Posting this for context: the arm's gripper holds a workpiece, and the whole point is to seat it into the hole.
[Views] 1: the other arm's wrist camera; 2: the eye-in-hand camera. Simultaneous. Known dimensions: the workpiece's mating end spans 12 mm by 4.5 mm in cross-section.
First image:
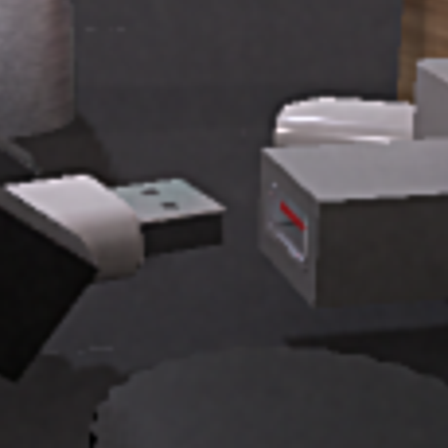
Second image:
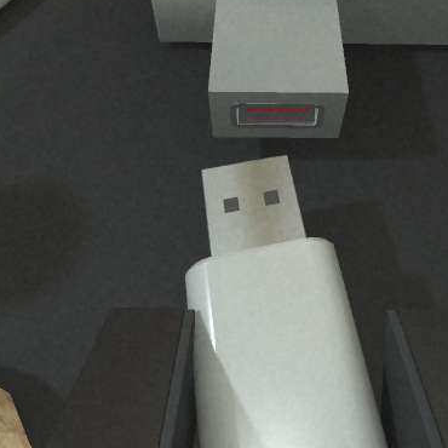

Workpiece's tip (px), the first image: (202, 210)
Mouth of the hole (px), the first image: (286, 225)
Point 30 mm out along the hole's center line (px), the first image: (36, 241)
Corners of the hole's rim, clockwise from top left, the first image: (271, 189), (305, 223), (303, 263), (269, 227)
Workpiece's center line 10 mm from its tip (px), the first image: (126, 222)
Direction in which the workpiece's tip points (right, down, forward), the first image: [0.92, -0.11, 0.38]
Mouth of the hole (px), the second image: (277, 116)
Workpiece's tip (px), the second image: (244, 168)
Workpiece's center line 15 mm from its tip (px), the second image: (264, 283)
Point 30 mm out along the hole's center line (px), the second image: (281, 345)
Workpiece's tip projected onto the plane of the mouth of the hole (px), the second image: (246, 113)
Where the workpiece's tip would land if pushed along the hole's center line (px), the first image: (274, 205)
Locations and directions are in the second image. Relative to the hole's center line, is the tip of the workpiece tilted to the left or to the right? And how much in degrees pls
11° left
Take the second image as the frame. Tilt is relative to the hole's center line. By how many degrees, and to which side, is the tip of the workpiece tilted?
11° to the left
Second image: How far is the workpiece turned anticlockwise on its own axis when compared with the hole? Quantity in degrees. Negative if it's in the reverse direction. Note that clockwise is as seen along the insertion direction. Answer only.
0
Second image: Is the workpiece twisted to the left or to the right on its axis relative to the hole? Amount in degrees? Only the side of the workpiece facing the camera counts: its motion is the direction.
0°
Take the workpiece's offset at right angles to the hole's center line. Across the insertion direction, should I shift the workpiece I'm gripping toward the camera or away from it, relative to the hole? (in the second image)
I should shift it away from the camera.
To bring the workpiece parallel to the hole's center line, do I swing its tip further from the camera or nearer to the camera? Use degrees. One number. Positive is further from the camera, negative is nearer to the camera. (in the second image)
1
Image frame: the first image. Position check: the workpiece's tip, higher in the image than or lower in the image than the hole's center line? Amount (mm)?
2.4 mm higher
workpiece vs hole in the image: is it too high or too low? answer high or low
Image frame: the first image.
high
